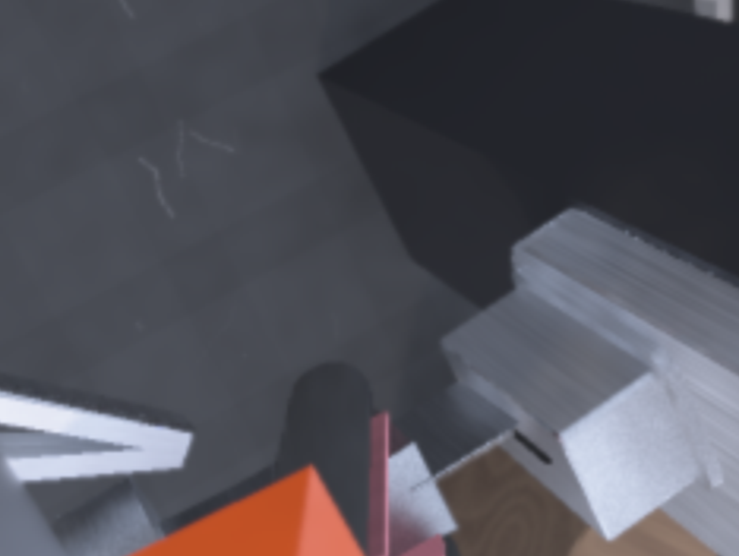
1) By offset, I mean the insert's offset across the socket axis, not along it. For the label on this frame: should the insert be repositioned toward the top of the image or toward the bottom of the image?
Bottom
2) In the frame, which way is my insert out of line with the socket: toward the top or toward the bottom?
top
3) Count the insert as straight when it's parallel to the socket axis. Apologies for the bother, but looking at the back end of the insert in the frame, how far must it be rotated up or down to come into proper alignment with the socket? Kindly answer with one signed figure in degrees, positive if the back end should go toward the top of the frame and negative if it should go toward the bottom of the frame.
-3°
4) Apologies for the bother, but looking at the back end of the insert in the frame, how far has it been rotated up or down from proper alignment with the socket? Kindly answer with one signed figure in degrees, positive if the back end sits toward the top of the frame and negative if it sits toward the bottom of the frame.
+3°
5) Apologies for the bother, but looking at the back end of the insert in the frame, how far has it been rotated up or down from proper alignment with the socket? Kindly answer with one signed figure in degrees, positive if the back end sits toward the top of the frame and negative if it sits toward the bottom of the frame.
+3°
